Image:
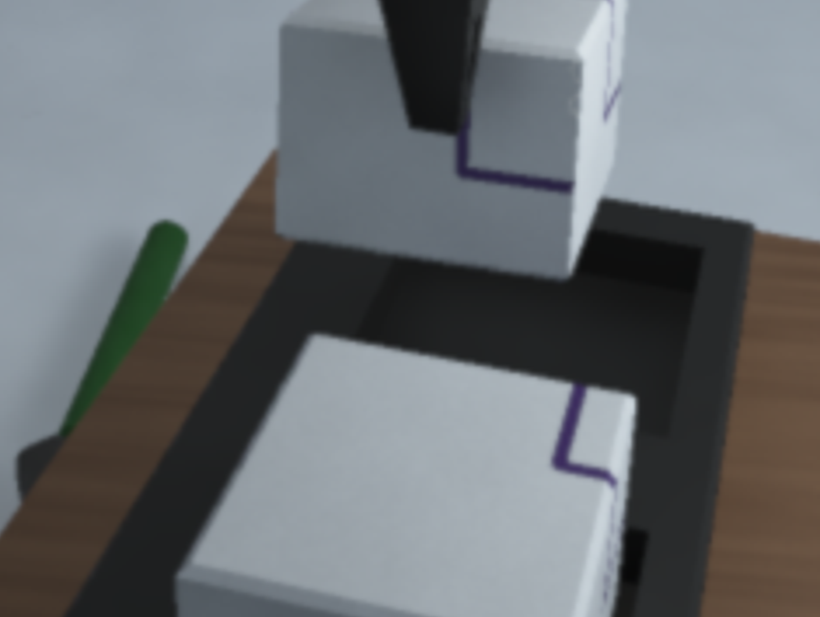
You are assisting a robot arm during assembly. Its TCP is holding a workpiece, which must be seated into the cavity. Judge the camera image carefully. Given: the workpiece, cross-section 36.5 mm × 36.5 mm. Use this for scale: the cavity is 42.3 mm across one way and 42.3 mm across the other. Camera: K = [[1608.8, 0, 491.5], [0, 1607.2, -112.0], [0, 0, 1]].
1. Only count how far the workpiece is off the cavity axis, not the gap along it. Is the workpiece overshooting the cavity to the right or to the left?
left
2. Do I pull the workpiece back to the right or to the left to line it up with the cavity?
right
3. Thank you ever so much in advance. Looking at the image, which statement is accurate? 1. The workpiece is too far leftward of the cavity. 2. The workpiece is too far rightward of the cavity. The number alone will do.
1
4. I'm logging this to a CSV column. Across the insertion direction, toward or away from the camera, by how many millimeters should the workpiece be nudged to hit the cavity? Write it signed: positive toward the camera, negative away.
-2
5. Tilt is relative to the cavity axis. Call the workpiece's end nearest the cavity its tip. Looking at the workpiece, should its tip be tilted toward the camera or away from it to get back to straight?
away
